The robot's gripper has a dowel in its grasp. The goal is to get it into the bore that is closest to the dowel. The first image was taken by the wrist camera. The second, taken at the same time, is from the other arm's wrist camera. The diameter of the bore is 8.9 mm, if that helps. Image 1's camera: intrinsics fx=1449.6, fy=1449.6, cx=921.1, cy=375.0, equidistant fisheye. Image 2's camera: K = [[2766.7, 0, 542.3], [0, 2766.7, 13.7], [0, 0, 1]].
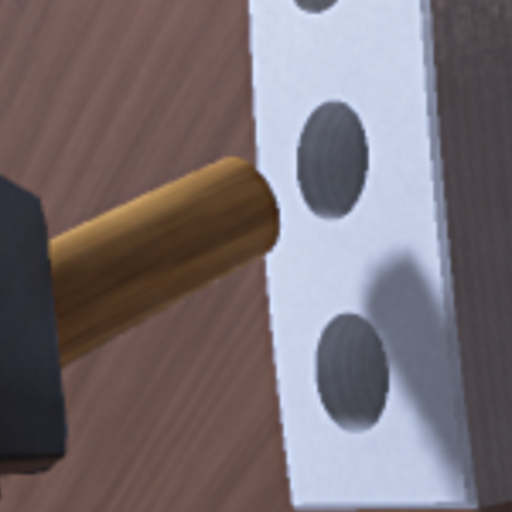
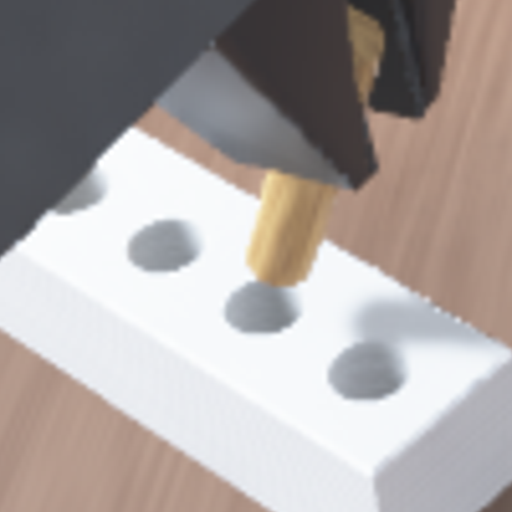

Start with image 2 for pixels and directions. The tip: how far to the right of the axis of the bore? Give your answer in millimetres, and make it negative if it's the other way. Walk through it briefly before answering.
Tip at [279, 258], bore at [264, 306]
Gap along the axis ≈ 8.6 mm
Pushed straight in, it lands at [290, 318]
Its miss has a component of 23.3 px right
Scale that way ≈ 9.5 px/mm
Offset = 23.3 / 9.5 = 2.5 mm
So: 2.5
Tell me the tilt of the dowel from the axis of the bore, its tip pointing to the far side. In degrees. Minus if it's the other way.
13
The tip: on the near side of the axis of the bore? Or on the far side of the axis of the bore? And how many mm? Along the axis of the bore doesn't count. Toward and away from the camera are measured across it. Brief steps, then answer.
Image 2: tip at [279, 258], bore at [264, 306]
Image 1: tip at [242, 208], bore at [331, 160]
Let g be the gap along the axis, d the offset away from image 2's camera, and s the offset to the right in image 2
s ≈ 2.5 mm
In image 2 it looks 4.5 mm out along the axis: 0.73 g + 0.69 d = 4.5
In image 1 it looks 6.2 mm out along the axis: 0.79 g - 0.27 d - 0.55 s = 6.2
Solving: g = 8.7 mm, d = -2.7 mm
So: Near side, 2.7 mm
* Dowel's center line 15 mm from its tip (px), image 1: [82, 289]
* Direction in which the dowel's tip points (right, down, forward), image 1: [0.34, -0.41, 0.85]
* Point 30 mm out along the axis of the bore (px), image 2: [223, 91]
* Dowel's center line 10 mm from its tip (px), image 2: [297, 200]
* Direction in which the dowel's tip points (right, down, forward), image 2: [-0.25, 0.66, 0.71]
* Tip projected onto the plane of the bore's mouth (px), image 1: [338, 206]
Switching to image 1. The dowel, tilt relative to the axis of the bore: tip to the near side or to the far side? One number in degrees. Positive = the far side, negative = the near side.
9
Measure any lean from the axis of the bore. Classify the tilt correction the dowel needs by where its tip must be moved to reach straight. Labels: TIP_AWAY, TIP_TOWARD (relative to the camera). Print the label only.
TIP_TOWARD
